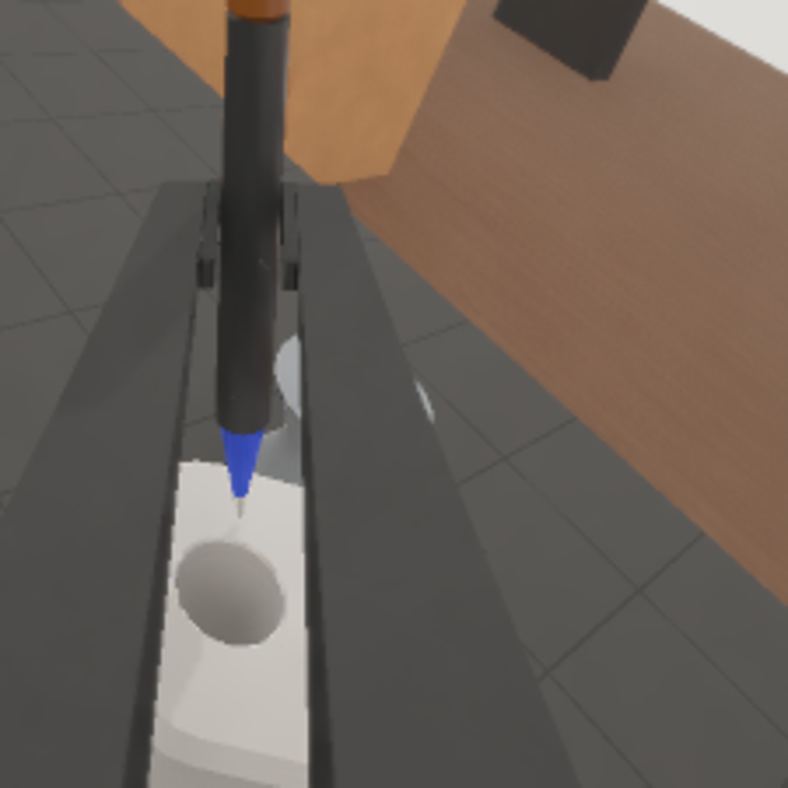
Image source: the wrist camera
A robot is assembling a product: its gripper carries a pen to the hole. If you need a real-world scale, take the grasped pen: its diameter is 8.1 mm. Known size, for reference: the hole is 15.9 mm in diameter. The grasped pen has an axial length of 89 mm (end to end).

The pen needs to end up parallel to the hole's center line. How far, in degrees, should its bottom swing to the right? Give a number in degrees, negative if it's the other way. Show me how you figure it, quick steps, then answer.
Bottom at (239,516)
50 mm back along its center line: (250,222)
If it were straight, that would be at (362,243)
The difference has a component of 109.1 px to the left
At about 7.4 px/mm, that's 109.1 / 7.4 = 14.7 mm
Its top leans asin(14.7 / 50) = 17° that way, so its bottom points to the right
Final answer: -17
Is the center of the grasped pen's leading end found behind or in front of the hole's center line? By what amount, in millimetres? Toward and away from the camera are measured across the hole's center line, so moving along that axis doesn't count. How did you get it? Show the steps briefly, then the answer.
Bottom at (239,516), hole at (231,589)
Gap along the axis ≈ 1.0 mm
Pushed straight in, it lands at (237,520)
Its miss has a component of 62.4 px away from the viewer
Scale that way ≈ 5.55 px/mm
Offset = 62.4 / 5.55 = 11.2 mm
Final answer: behind, 11.2 mm
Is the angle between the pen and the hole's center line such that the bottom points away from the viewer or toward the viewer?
away
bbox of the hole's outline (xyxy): [176, 539, 284, 643]
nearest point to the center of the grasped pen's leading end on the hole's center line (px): (233,584)
